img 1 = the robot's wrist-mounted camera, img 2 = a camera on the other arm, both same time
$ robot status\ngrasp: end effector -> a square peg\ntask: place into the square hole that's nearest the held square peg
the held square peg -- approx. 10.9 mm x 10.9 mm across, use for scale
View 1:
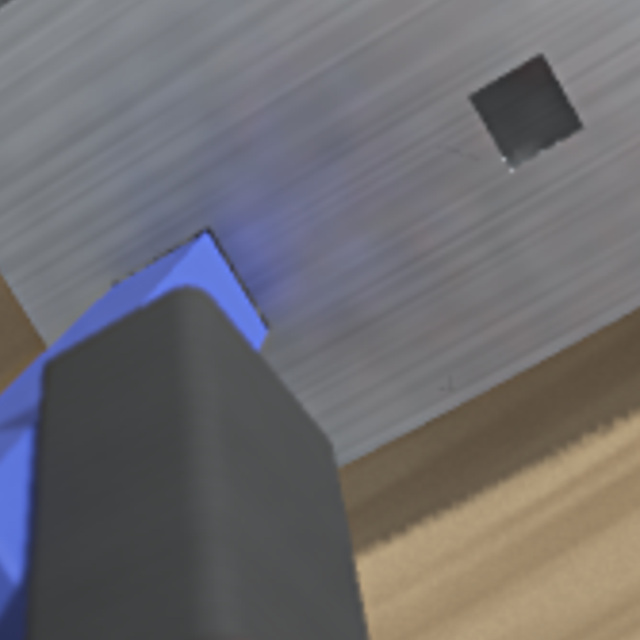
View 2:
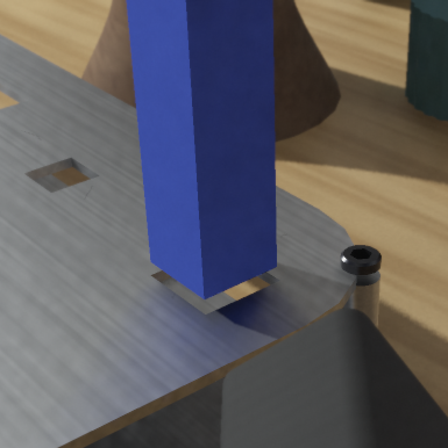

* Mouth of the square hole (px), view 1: [190, 305]
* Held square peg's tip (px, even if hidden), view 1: [189, 308]
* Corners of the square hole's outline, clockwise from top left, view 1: [111, 283], [209, 226], [271, 327], [172, 381]
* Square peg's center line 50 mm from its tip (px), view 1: [27, 523]
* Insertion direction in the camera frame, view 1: [0.23, -0.23, 0.95]
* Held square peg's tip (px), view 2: [213, 267]
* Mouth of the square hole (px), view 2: [215, 277]
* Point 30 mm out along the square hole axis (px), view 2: [203, 38]
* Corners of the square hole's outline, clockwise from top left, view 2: [150, 275], [223, 244], [280, 280], [205, 314]
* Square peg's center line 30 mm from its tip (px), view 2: [200, 25]
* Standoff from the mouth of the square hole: 1 mm
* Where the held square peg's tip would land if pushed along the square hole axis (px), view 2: [214, 277]
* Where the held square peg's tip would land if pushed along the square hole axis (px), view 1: [192, 304]
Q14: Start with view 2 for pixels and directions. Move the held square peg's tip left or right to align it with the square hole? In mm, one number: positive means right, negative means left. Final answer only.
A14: 0
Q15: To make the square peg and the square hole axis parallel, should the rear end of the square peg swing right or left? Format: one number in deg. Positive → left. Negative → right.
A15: 0
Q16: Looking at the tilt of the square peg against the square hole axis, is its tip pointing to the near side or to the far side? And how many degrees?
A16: 0°
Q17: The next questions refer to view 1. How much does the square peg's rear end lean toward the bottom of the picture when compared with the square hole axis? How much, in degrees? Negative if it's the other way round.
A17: 0
